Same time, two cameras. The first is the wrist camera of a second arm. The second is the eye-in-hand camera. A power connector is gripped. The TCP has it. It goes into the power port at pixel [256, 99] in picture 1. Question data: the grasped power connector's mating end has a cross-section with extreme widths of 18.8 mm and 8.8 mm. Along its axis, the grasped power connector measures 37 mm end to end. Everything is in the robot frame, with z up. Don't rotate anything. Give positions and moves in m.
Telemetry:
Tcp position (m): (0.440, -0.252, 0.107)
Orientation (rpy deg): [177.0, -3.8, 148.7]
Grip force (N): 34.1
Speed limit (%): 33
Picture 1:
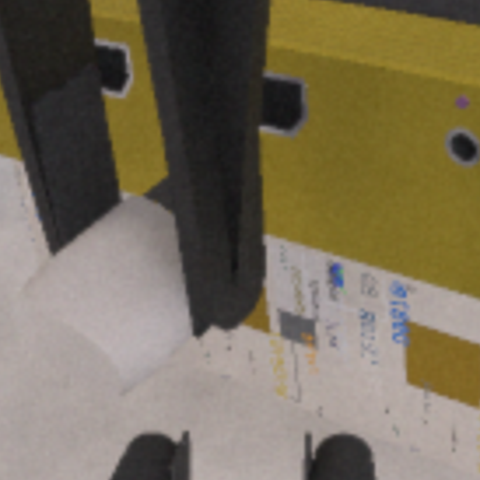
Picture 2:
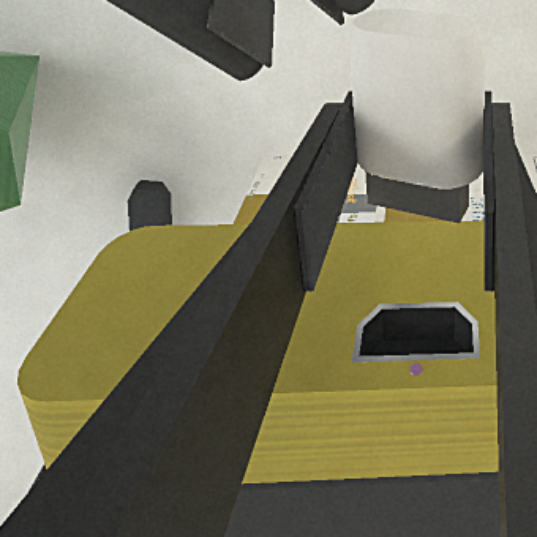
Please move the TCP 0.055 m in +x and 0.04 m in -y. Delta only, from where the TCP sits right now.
(0.055, -0.040, 0.000)
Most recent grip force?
34.1 N
